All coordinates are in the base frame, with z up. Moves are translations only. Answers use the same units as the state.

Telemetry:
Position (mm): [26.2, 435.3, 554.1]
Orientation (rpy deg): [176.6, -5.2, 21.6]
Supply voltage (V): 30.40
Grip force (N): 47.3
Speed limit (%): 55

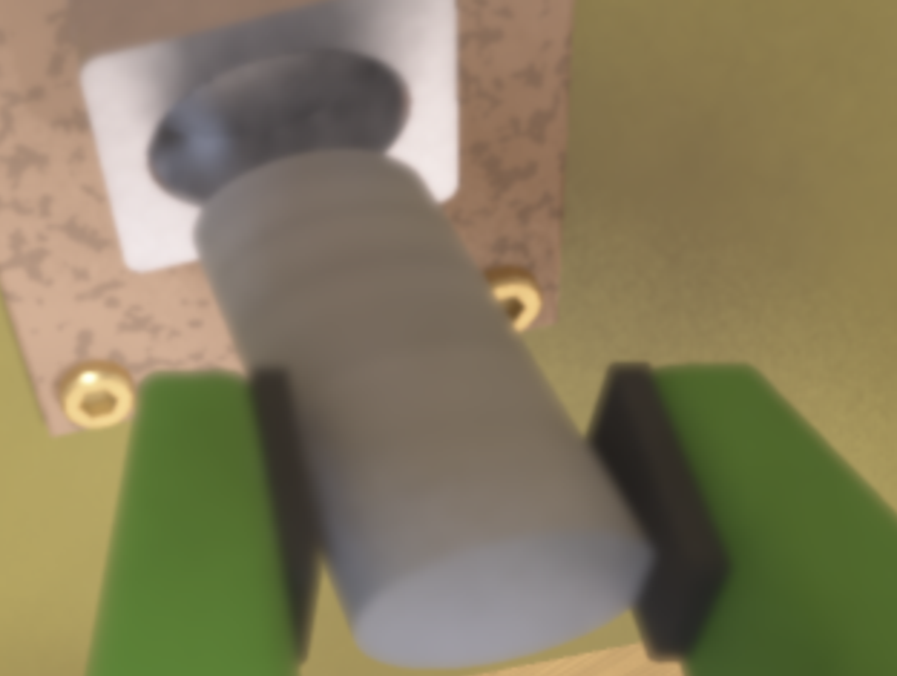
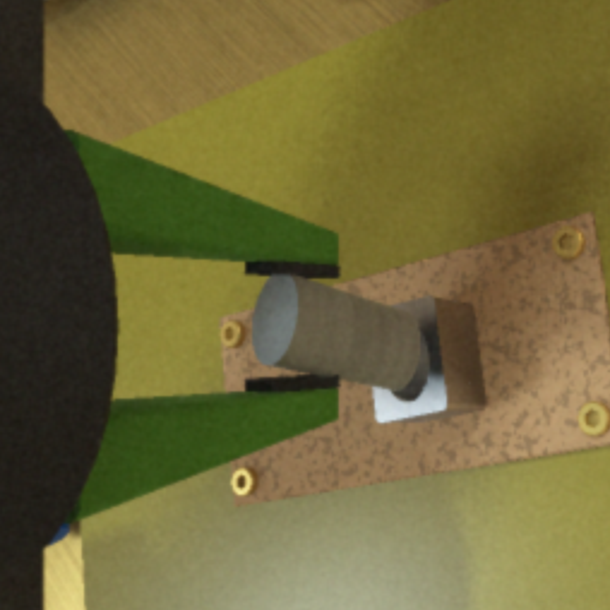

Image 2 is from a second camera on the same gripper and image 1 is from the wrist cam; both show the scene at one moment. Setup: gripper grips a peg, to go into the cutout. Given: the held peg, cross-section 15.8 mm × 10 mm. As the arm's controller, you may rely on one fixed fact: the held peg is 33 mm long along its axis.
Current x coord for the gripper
26.2
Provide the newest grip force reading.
47.3 N
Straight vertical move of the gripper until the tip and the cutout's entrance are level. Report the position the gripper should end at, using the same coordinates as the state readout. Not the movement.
[26.2, 435.3, 548.6]
